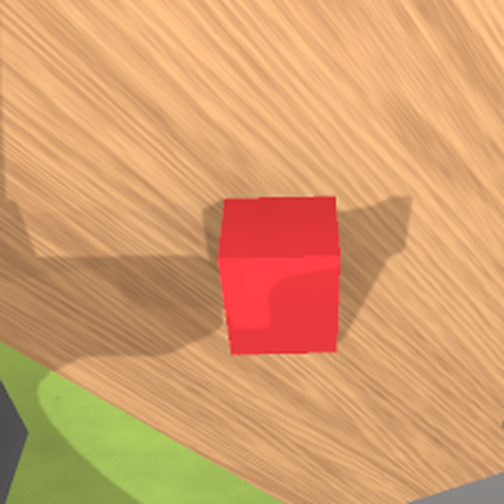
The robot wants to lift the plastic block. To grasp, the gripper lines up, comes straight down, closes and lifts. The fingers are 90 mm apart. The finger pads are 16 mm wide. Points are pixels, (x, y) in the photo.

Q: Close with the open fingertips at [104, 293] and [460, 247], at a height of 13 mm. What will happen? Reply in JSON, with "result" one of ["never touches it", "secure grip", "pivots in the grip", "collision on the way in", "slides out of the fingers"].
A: {"result": "secure grip"}
